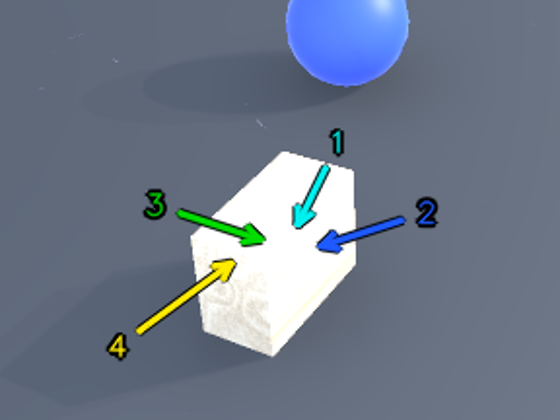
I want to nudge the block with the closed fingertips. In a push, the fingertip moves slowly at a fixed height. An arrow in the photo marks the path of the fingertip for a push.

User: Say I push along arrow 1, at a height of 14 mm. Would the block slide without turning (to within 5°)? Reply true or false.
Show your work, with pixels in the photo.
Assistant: The push goes from (325, 168) to (297, 224).
In the photo, it goes mostly down.
The center of mass is at (278, 251). Projected to the push's height, it's at (279, 262).
The push's line passes through the center of mass.
Pushing down, through the center of mass, slides it with almost no turn.
Answer: true
